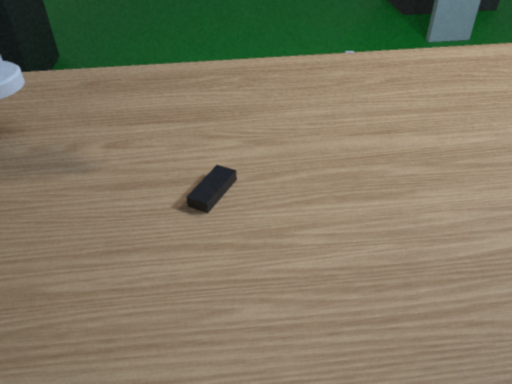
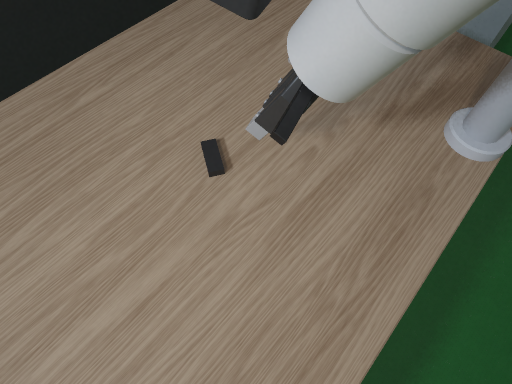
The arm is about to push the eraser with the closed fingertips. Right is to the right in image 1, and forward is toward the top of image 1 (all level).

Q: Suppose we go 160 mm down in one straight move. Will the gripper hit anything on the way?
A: No
